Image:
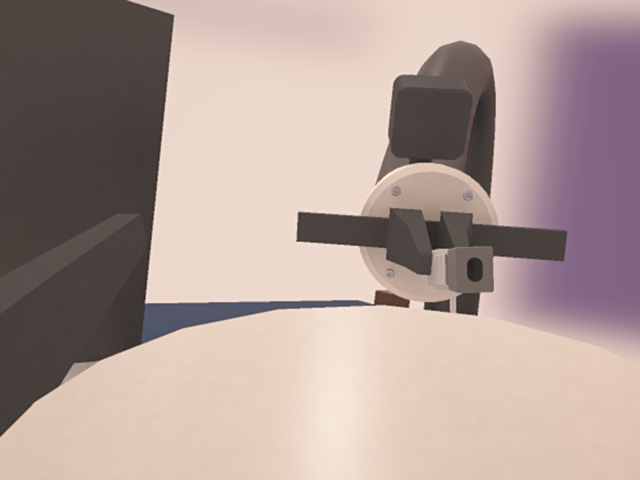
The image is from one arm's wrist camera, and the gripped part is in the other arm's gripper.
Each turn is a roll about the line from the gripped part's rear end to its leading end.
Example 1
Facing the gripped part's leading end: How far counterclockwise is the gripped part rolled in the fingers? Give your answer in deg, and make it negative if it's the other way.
5.4
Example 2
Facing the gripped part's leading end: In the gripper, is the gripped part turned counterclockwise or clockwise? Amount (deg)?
5.4 deg counterclockwise
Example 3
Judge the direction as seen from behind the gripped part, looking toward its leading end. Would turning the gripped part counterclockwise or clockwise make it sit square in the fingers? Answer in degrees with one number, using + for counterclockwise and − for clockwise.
5.4
